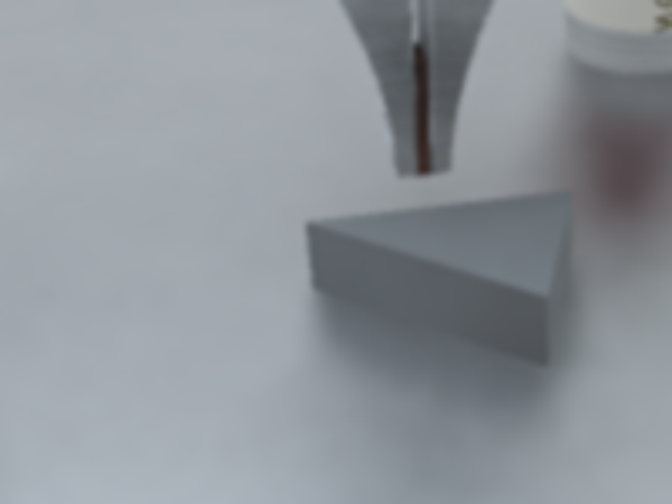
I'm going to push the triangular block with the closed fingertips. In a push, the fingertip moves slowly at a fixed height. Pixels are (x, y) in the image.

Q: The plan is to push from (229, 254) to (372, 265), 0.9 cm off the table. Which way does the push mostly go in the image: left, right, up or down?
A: right

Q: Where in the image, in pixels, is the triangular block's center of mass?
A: (475, 268)

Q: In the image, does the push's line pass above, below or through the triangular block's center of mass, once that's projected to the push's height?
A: Through it

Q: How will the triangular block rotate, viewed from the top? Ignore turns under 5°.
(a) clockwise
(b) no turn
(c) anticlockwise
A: b
